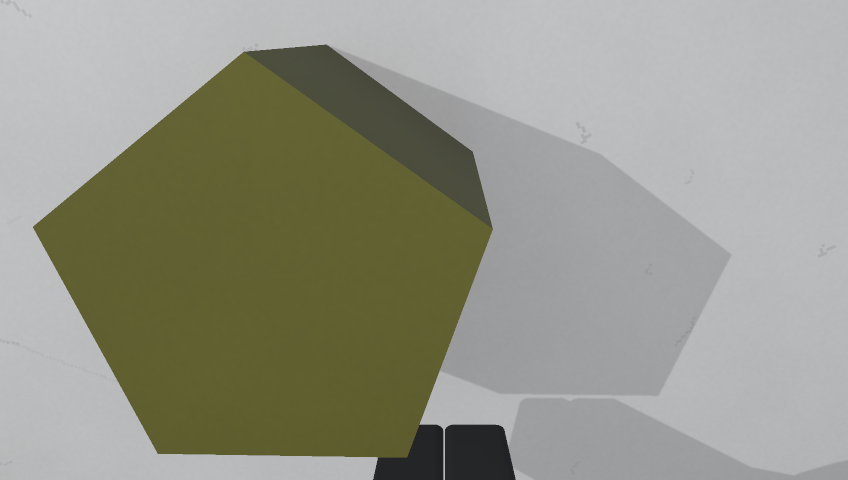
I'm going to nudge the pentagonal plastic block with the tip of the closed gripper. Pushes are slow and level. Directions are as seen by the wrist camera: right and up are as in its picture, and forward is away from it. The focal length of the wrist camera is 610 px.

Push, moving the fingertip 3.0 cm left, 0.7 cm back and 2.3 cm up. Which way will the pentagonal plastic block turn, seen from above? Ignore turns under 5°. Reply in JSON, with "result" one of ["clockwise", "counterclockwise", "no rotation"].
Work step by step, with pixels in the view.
The push goes from [444, 463] to [239, 323].
In the view, it goes mostly left.
The center of mass is at [308, 234].
The push's line passes below the center of mass.
Pushing left, below the center of mass, turns it clockwise.
Answer: {"result": "clockwise"}

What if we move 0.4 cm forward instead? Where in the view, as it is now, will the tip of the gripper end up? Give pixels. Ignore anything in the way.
[443, 455]
